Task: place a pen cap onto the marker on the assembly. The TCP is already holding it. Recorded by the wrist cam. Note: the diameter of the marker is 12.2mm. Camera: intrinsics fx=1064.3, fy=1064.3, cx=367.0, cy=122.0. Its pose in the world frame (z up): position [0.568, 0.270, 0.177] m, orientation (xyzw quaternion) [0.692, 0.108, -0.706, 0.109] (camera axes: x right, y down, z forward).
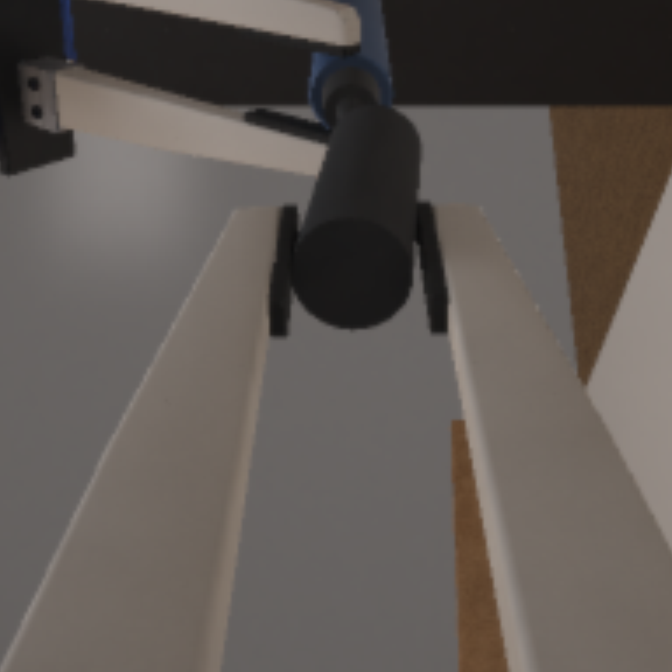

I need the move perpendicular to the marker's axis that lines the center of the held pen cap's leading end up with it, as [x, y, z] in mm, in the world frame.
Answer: [0.2, 0.7, 4.4]
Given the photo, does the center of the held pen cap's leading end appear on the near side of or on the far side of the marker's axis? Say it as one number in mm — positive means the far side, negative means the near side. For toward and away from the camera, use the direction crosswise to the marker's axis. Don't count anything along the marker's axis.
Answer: 1
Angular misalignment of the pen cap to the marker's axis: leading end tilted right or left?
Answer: right
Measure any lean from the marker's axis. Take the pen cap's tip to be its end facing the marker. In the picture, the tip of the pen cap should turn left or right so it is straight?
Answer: left
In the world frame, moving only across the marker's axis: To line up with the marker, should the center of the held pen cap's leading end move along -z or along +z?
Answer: +z
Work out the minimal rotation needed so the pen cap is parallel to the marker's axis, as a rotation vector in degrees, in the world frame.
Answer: [0, 5, 0]
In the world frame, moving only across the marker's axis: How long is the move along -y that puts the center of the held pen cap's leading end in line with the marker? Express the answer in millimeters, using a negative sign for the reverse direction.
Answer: -1
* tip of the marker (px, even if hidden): (351, 122)
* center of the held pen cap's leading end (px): (375, 148)
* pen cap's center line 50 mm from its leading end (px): (351, 271)
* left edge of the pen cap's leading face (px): (329, 148)
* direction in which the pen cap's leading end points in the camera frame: [0.07, -0.31, 0.95]
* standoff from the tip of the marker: 13 mm
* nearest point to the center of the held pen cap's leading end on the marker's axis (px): (351, 144)
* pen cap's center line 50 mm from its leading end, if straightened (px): (383, 269)
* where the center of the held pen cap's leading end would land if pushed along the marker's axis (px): (373, 126)
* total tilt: 5 degrees
